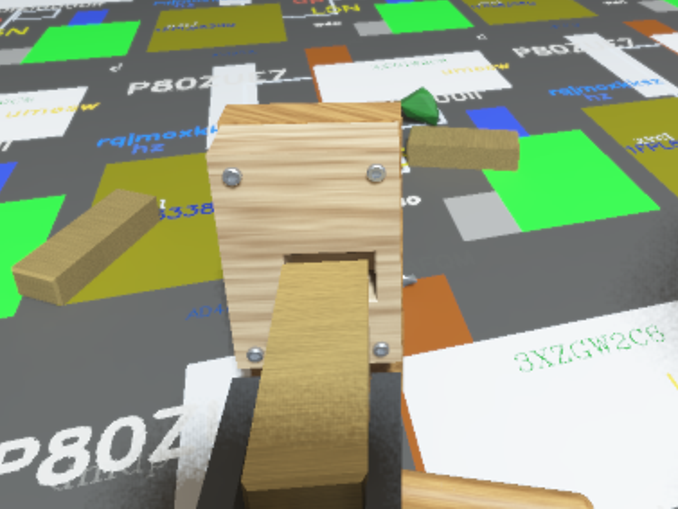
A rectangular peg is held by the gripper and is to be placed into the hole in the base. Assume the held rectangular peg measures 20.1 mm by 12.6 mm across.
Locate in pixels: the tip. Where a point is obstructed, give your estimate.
(326, 280)

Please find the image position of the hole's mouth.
(330, 278)

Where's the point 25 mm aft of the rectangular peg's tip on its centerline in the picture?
(319, 360)

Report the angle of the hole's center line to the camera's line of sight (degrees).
41

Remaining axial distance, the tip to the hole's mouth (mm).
7 mm

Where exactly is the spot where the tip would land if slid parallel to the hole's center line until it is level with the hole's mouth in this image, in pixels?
(329, 261)

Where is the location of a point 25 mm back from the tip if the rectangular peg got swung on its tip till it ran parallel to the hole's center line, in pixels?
(316, 362)

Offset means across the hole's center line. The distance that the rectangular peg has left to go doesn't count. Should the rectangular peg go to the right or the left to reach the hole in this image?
The right

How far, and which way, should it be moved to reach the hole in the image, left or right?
1 mm right

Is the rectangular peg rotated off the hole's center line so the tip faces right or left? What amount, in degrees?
1° left

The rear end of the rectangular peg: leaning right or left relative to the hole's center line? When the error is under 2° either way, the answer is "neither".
neither

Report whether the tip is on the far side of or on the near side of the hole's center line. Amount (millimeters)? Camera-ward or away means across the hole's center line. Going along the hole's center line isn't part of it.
5 mm to the near side

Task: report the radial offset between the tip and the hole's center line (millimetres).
5
